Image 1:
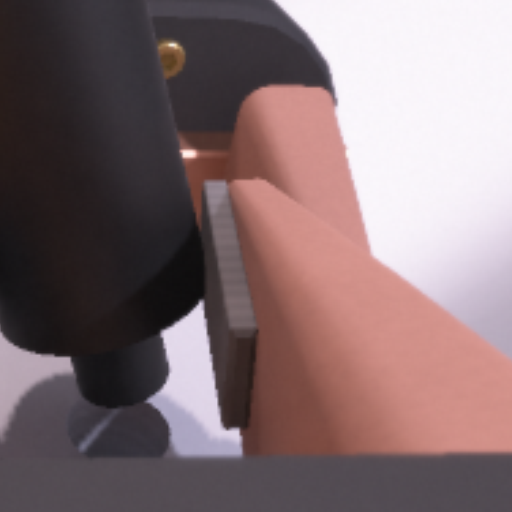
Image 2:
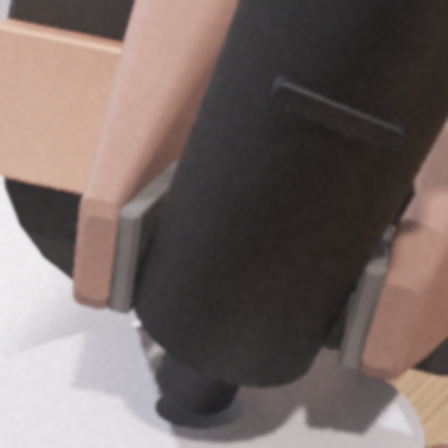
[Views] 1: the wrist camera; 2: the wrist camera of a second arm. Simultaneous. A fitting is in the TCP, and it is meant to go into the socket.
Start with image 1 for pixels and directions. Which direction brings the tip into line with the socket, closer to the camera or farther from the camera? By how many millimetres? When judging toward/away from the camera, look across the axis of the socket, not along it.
Closer, 2.3 mm

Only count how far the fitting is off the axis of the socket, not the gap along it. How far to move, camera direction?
2.3 mm toward the camera.

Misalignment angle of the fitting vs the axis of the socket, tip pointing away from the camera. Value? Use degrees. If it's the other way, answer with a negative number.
-5

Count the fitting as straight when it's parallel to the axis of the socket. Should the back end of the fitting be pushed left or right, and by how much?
Right, 23°

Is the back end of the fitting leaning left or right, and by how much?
Left, 23°

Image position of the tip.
(125, 380)

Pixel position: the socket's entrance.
(118, 428)

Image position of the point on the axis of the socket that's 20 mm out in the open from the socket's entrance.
(160, 240)

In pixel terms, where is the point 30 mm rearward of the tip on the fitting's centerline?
(41, 56)

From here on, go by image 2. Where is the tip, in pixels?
(193, 387)

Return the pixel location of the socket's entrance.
(199, 406)

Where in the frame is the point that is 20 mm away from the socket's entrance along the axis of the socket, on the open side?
(202, 212)

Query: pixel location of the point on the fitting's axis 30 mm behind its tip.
(324, 103)

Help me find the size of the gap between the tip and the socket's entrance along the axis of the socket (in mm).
3.3 mm

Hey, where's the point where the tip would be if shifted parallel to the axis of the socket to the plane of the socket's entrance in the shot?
(193, 417)

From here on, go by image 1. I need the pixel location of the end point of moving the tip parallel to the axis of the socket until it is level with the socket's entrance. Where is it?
(118, 409)

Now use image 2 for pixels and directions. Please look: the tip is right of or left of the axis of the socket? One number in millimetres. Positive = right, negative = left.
-0.6

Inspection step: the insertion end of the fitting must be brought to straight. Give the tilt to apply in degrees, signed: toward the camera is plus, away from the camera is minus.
14°

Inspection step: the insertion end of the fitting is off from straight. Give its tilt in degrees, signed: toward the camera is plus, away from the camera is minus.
-14°
